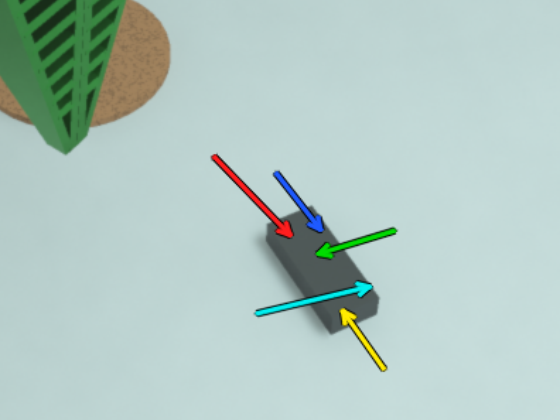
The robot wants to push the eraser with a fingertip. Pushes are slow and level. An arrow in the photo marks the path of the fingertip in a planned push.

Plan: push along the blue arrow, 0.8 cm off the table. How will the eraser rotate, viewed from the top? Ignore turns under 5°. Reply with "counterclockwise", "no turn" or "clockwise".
clockwise
